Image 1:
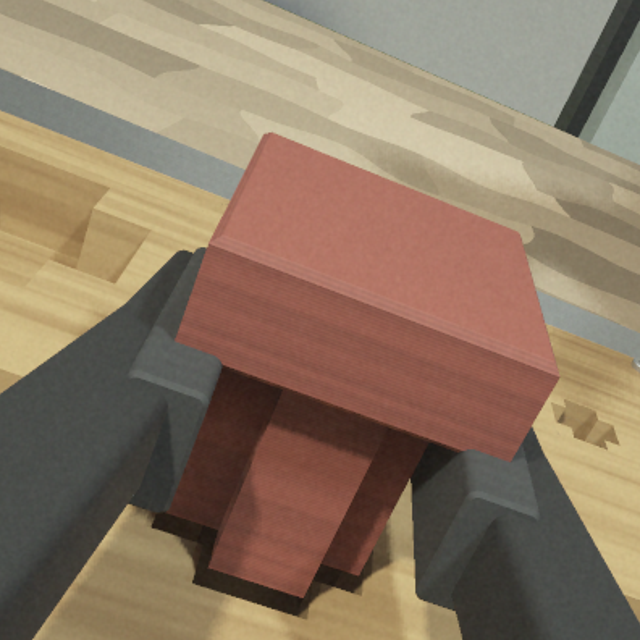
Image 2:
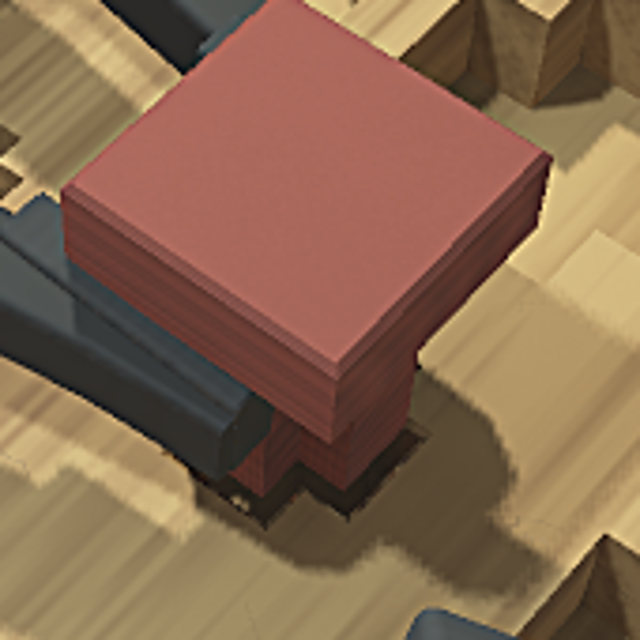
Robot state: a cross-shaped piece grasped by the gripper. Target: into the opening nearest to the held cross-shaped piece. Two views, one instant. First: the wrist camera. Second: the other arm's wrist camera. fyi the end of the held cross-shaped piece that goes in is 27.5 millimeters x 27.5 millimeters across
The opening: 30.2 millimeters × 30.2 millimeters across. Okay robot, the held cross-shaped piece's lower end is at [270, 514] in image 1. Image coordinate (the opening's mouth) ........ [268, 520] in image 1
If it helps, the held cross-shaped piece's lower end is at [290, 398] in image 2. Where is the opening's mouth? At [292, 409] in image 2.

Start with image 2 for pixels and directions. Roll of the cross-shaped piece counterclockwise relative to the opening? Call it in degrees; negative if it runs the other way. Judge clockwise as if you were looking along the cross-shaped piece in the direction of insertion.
0

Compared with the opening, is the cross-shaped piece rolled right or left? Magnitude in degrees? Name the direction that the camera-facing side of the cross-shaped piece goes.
0°

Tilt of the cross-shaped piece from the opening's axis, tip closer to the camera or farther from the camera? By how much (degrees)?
0°

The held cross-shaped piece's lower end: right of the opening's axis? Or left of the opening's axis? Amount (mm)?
0.3 mm left
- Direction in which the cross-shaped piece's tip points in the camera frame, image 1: [-0.38, 0.81, 0.45]
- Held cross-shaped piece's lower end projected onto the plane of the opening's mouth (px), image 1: [266, 522]
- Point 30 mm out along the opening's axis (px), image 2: [303, 269]

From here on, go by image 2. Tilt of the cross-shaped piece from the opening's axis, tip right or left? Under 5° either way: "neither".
neither
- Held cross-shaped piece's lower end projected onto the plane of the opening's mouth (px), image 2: [290, 406]
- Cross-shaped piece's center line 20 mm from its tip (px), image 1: [320, 403]
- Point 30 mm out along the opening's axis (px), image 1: [344, 351]
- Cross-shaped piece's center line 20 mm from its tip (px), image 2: [297, 307]

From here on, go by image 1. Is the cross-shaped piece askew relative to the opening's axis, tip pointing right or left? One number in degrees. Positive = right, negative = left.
0
